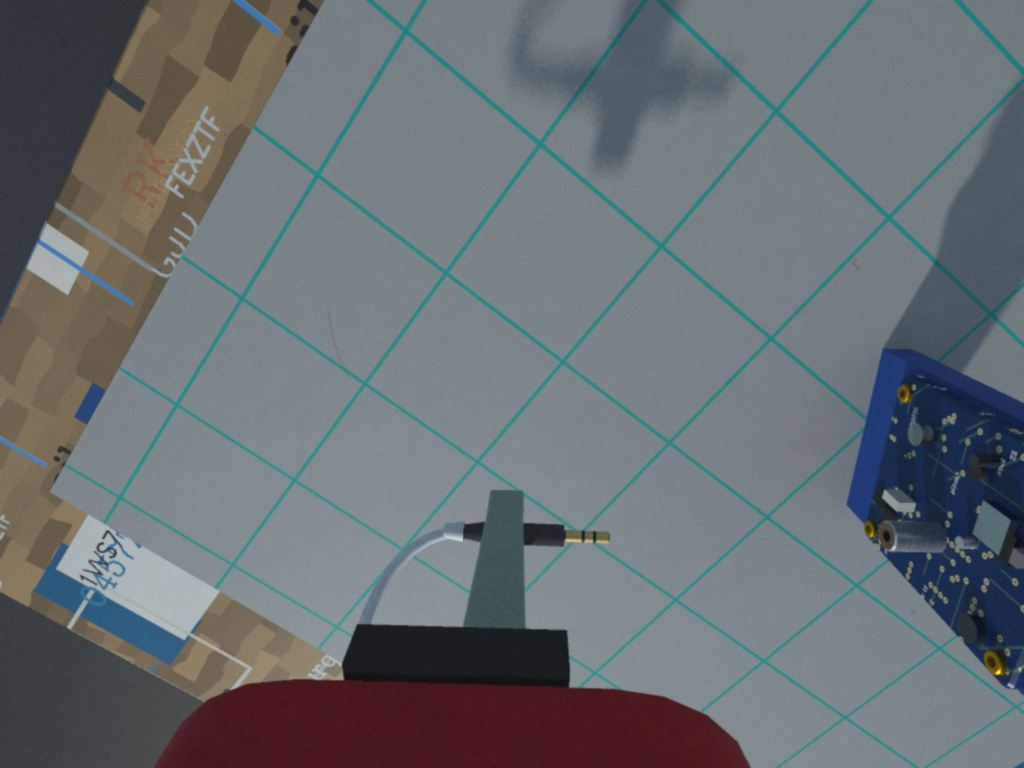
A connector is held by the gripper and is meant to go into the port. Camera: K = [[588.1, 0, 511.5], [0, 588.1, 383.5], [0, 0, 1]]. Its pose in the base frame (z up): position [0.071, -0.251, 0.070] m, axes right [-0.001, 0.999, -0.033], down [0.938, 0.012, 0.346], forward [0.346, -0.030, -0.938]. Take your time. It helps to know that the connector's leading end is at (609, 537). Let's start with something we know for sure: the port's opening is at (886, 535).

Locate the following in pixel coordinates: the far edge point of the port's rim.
(883, 535)
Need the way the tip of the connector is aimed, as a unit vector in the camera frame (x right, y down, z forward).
[1.00, 0.04, -0.02]
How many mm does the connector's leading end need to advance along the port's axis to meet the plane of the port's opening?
85 mm
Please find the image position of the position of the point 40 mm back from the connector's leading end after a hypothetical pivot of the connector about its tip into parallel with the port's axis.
(478, 534)
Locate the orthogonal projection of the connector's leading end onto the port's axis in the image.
(608, 529)
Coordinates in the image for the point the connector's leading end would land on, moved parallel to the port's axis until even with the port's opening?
(893, 544)
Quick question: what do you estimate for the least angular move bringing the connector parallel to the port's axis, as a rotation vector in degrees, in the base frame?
[0, 0, 1]
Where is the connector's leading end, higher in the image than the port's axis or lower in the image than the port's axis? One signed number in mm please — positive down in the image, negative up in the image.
2
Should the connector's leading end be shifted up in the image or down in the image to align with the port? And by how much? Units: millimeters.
up, 2 mm
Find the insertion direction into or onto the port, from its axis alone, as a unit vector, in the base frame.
[0.00, 1.00, 0.00]
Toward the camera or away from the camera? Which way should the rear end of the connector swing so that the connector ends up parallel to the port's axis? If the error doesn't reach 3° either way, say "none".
none
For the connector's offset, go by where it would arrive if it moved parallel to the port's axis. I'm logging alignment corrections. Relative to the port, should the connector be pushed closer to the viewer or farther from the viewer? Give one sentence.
It should be pushed farther from the viewer.
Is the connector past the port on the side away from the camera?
No
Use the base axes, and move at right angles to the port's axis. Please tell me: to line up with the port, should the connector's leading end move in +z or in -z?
-z
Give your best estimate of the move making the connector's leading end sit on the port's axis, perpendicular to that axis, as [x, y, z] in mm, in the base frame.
[-0.3, 0.0, -3.9]
